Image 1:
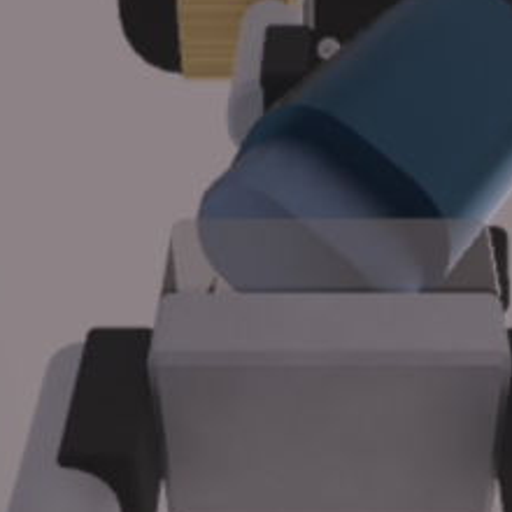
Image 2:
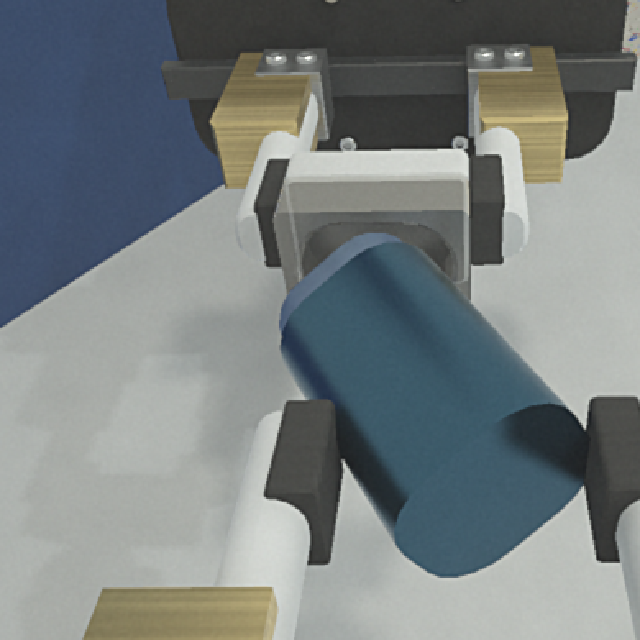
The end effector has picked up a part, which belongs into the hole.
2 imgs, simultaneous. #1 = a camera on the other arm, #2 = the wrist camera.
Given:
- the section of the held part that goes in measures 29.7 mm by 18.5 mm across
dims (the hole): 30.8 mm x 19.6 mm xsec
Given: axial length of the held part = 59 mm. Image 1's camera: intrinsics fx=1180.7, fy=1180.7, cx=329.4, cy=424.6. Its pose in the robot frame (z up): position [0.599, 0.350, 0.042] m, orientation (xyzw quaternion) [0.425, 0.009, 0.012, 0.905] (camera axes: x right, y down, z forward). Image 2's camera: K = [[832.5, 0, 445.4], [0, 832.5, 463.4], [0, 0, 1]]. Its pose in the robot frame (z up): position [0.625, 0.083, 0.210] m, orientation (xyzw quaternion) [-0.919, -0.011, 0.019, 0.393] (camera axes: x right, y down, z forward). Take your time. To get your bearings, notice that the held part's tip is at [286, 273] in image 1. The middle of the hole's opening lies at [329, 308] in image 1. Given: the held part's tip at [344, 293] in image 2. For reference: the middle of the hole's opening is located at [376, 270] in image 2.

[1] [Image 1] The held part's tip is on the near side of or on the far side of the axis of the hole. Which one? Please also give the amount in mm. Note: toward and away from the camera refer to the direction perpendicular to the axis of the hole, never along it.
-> far side, 0.5 mm
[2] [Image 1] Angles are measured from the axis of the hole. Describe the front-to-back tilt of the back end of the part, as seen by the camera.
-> Leaning toward the camera
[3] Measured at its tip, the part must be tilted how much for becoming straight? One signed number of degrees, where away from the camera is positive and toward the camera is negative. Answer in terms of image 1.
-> -1.9°
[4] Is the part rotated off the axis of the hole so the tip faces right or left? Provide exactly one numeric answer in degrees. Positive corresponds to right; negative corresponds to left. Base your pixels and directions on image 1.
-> -28.3
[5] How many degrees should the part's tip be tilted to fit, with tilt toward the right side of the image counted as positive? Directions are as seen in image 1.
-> 28.3°
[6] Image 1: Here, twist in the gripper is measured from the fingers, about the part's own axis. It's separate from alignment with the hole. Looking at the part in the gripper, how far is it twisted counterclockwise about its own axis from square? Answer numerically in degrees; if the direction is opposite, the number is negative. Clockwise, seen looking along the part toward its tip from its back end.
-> 28.3
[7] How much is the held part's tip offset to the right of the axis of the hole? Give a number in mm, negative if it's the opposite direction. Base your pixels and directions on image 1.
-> -5.6
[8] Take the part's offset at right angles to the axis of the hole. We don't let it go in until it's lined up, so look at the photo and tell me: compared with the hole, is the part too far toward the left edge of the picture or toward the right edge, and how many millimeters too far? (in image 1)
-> Toward the left edge, 5.6 mm
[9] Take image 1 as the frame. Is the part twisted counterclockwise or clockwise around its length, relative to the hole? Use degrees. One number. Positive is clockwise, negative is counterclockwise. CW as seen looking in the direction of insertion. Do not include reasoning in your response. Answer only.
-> -28.5
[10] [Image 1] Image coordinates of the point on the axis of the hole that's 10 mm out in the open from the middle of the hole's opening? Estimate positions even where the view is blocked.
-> [329, 262]
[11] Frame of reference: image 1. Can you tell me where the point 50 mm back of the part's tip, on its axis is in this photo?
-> [446, 104]
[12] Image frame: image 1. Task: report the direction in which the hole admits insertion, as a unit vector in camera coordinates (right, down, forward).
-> [0.00, 0.68, -0.74]
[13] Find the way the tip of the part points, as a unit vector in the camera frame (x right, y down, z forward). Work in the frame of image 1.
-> [-0.47, 0.61, -0.64]
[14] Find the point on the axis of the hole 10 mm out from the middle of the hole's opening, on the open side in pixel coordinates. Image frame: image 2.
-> [372, 300]
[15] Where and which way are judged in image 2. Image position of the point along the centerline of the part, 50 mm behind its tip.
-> [471, 460]
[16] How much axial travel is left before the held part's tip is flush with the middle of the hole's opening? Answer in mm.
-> 7.9 mm
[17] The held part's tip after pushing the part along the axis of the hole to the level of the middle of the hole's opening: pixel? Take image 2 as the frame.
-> [347, 269]
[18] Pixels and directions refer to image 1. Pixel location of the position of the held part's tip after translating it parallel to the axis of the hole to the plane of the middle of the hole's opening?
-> [284, 310]
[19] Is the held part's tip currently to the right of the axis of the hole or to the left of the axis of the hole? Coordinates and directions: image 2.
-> left
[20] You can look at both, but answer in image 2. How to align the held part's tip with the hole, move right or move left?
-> right
